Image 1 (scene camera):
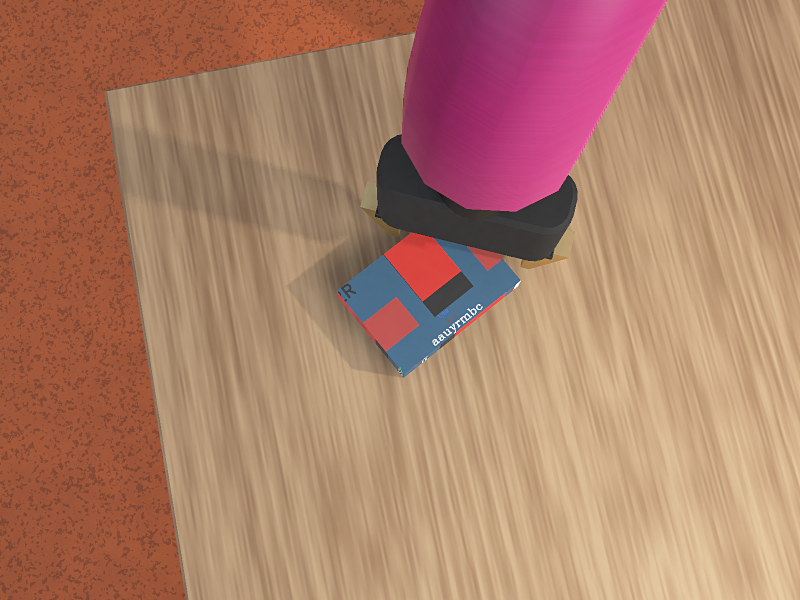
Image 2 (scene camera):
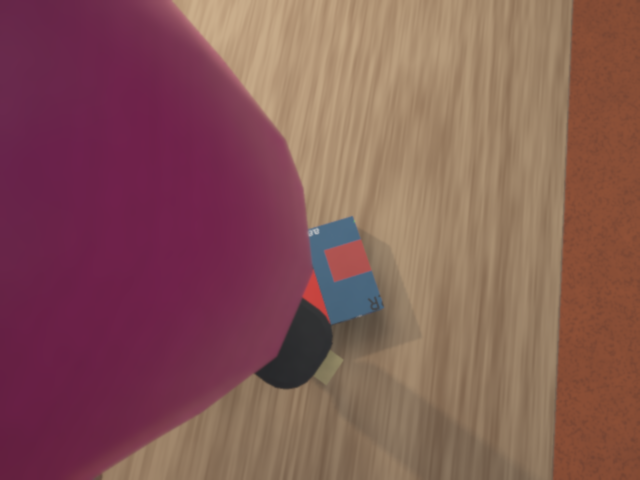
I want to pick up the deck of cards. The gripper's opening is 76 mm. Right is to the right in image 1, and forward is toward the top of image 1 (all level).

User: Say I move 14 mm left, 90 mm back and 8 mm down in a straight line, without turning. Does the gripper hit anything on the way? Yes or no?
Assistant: Yes
